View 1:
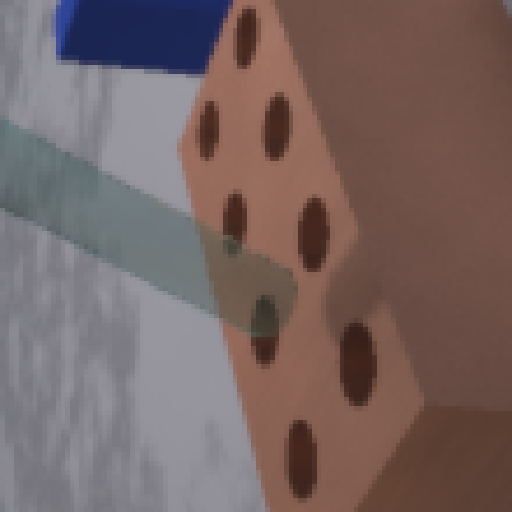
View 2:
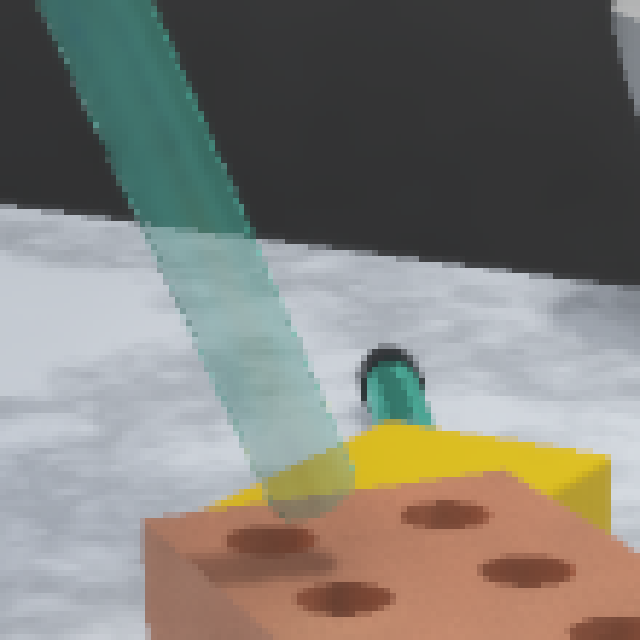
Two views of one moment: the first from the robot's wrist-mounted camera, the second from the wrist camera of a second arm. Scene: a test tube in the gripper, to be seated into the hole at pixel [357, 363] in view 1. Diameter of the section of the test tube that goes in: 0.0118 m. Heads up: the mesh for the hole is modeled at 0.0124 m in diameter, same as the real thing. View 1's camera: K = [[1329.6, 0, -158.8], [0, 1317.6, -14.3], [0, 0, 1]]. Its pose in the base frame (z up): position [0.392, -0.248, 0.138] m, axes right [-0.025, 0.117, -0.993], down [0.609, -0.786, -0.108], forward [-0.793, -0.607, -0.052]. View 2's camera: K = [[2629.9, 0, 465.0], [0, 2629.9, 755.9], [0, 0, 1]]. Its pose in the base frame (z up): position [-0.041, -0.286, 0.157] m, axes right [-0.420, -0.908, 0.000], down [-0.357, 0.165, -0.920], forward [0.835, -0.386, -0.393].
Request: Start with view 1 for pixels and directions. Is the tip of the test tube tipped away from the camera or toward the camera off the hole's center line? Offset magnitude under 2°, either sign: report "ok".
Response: away
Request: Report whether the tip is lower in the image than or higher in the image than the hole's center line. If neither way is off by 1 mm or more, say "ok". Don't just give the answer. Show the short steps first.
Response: Tip at [273, 303], hole at [357, 363]
Gap along the axis ≈ 9.2 mm
Pushed straight in, it lands at [331, 309]
Its miss has a component of 51.7 px up in the image
Scale that way ≈ 6.76 px/mm
Offset = 51.7 / 6.76 = 7.6 mm
=> higher
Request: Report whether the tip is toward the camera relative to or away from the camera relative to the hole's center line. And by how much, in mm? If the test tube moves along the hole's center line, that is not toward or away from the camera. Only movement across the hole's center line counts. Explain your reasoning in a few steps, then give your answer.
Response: View 1: tip at [273, 303], hole at [357, 363]
View 2: tip at [315, 495], hole at [271, 540]
Let g be the gap along the axis, d the offset away from view 1's camera, and s the offset downward in view 1
s ≈ -7.7 mm
In view 1 it looks 12.0 mm out along the axis: 0.91 g + 0.42 d + 0.01 s = 12.0
In view 2 it looks 5.8 mm across the axis (right is positive): 0.94 d + 0.33 s = 5.8
Solving: g = 9.2 mm, d = 8.9 mm
=> away, 8.9 mm
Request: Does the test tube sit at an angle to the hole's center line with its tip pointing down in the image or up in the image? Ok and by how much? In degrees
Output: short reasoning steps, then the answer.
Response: Tip at [273, 303]
30 mm back along its center line: [115, 221]
If it were straight, that would be at [82, 285]
The difference has a component of 64.0 px up in the image
At about 6.66 px/mm, that's 64.0 / 6.66 = 9.6 mm
Its tail end leans asin(9.6 / 30) = 19° that way, so its tip points down in the image
=> down, 19°
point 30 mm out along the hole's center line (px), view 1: [157, 344]
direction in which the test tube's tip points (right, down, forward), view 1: [0.86, 0.46, 0.22]
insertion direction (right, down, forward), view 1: [0.99, 0.11, 0.05]
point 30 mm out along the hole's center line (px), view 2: [264, 315]
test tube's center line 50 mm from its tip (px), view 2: [161, 149]
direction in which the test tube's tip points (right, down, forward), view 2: [0.33, 0.74, 0.58]
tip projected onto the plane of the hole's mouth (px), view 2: [317, 563]
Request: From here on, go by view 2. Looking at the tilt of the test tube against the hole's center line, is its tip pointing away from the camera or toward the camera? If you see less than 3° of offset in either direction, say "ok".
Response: away
